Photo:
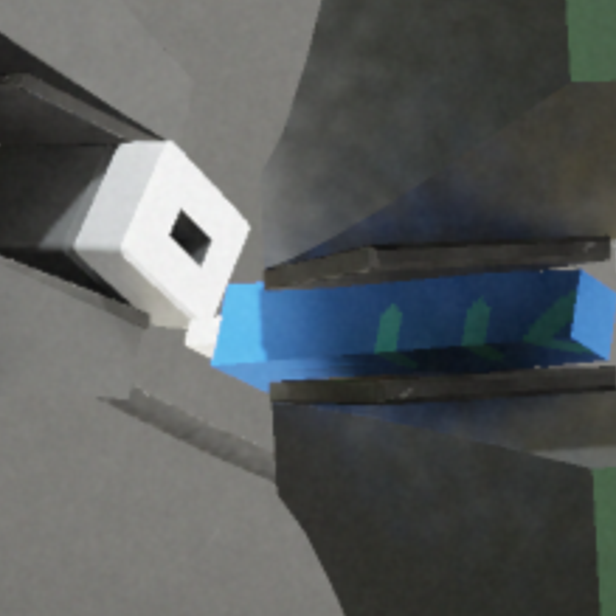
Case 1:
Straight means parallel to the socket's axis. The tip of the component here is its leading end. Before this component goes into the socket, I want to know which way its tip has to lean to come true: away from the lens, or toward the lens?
Toward the lens

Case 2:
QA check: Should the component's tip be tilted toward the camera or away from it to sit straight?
The tip should be tilted 6° toward the camera.

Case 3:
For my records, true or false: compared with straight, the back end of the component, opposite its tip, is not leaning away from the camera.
True

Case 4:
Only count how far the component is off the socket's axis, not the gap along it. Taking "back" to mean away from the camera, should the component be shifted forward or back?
back

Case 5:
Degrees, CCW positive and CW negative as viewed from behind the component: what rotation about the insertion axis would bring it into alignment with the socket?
-10°

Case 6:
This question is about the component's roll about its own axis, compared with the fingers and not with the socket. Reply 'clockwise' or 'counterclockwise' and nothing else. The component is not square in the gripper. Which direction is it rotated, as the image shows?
clockwise

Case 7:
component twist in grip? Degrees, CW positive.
+21°

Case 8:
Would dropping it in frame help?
No

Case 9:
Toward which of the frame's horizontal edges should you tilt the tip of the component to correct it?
Toward the top edge

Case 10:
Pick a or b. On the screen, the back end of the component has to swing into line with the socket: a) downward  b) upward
a
